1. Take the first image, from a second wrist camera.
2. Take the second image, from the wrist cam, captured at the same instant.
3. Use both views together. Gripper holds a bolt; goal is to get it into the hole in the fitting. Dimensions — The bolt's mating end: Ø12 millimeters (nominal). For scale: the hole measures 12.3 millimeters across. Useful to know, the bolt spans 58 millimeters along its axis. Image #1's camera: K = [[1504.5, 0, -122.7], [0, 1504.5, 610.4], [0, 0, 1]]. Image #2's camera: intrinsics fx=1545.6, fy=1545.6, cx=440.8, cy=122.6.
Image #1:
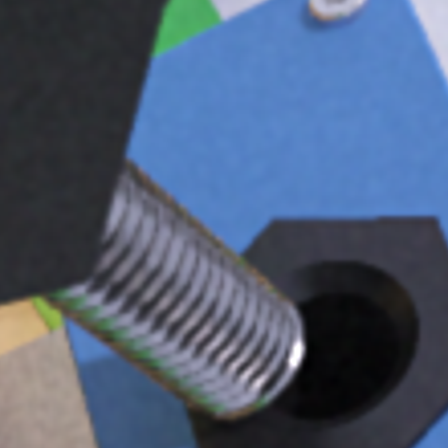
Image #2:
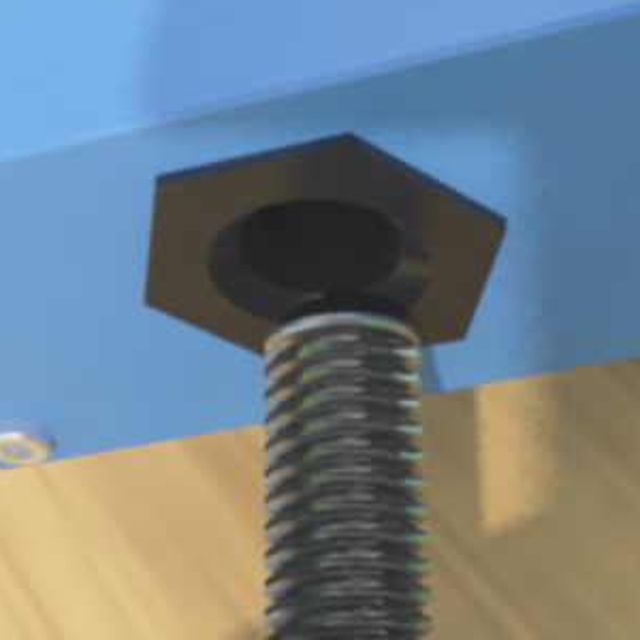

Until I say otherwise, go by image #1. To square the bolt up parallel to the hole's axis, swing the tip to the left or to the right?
Left
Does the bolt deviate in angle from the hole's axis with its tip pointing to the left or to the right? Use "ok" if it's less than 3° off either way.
Right
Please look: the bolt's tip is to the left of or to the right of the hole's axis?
Left
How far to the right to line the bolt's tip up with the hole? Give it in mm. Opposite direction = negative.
5.9
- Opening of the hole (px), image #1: (319, 344)
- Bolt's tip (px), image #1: (242, 356)
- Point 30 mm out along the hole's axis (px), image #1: (210, 137)
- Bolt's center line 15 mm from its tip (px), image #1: (149, 282)
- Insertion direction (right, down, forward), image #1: [0.49, 0.33, 0.81]
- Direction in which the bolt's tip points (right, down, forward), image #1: [0.65, 0.27, 0.71]
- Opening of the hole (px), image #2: (319, 268)
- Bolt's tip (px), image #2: (342, 339)
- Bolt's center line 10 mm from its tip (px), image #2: (345, 470)
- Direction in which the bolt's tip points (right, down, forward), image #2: [-0.05, -0.87, 0.49]
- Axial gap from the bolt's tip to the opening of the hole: 2.3 mm
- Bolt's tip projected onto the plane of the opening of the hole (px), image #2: (343, 314)
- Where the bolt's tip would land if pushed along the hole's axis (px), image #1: (249, 369)
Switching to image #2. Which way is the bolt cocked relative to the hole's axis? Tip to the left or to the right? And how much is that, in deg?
4° left
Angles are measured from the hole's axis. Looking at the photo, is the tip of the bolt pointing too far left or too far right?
It's pointing too far left.
